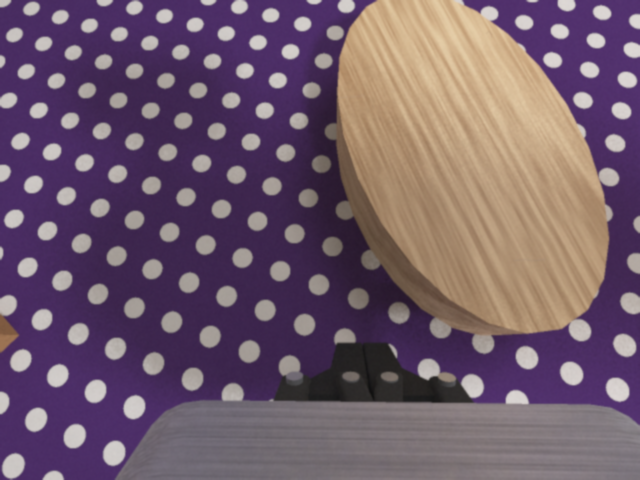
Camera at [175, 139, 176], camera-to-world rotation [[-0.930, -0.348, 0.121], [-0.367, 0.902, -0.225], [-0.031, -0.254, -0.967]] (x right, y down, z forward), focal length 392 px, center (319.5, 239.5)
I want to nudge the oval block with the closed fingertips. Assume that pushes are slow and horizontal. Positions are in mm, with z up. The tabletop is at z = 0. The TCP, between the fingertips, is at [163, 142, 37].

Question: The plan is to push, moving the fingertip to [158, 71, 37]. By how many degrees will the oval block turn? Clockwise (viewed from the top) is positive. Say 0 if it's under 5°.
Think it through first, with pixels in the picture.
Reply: The push goes from [362, 363] to [441, 185].
In the picture, it goes mostly up.
The center of mass is at [448, 164]. Projected to the push's height, it's at [460, 146].
The push's line passes through the center of mass.
Pushing up, through the center of mass, slides it with almost no turn.
Answer: 0

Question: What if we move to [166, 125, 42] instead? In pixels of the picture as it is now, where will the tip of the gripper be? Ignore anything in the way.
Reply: [374, 310]

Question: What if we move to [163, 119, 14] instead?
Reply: [377, 304]

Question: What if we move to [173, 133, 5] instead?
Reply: [342, 330]
